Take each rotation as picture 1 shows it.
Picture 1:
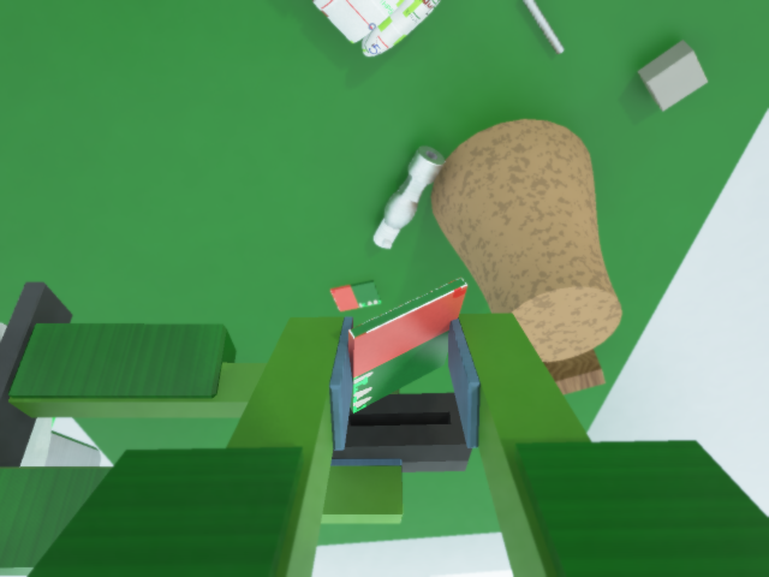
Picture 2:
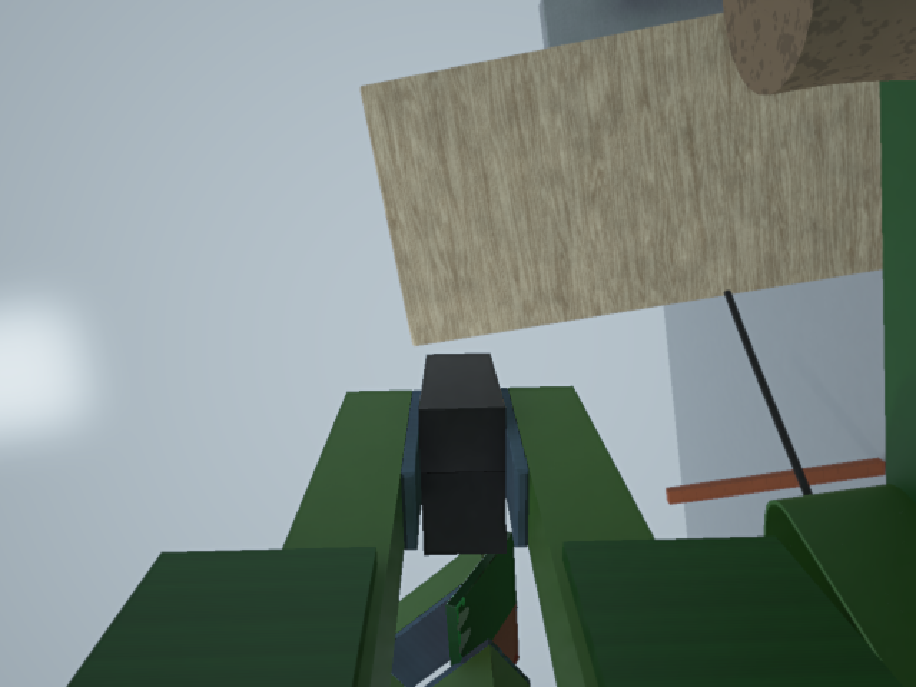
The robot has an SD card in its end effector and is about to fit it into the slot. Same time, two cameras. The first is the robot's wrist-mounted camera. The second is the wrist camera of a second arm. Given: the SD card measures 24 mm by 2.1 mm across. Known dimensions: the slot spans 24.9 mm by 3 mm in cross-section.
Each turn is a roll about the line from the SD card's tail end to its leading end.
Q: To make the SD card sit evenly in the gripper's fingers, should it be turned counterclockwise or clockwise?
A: Clockwise
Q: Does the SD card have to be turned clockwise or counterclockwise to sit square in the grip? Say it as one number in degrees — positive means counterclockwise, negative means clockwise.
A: -30
